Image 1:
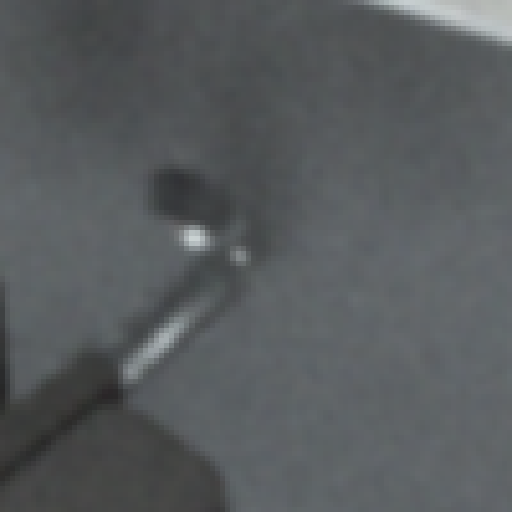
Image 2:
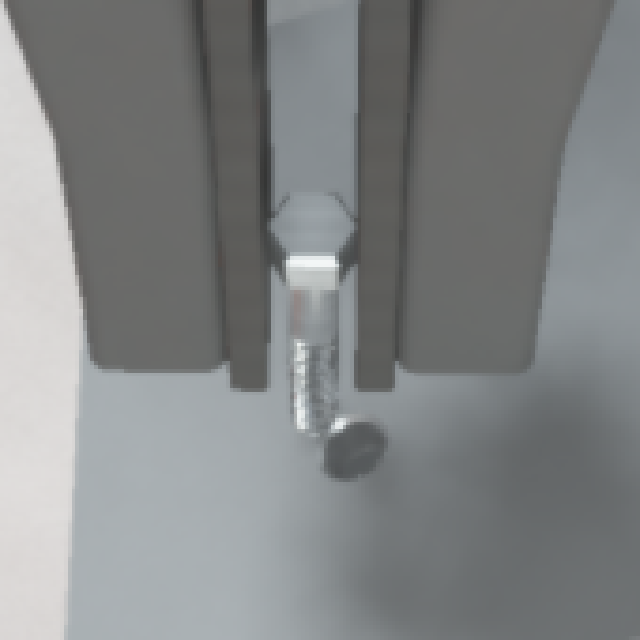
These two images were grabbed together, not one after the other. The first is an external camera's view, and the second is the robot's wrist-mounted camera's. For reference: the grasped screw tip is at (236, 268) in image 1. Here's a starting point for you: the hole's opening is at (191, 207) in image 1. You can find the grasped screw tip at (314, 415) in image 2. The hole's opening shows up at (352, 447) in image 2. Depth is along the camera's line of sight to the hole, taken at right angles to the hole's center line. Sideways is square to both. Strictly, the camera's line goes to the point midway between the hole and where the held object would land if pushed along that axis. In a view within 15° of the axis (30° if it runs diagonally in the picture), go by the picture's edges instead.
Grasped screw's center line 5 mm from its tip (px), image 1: (154, 334)
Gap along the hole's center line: 1 mm
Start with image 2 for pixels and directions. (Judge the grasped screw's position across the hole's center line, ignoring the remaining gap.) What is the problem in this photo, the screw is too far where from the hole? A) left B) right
A
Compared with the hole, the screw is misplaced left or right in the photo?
Left
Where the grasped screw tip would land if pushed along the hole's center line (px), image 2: (318, 421)
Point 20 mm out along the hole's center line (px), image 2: (220, 225)
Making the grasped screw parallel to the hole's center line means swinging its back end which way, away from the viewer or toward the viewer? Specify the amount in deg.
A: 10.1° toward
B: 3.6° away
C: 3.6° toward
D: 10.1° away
D
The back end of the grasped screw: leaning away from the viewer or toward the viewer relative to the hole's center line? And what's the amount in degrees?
Toward, 10.1°
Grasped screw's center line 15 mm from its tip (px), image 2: (312, 244)
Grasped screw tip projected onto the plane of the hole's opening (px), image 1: (241, 258)
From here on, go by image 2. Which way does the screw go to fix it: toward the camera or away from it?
Toward the camera, 3 mm.
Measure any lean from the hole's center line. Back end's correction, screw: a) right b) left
b
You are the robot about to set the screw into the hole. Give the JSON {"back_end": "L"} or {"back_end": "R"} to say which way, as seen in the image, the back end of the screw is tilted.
{"back_end": "R"}
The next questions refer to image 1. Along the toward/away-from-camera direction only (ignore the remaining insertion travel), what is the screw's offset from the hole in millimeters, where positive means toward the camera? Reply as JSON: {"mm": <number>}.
{"mm": -1}
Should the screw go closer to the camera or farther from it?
Closer
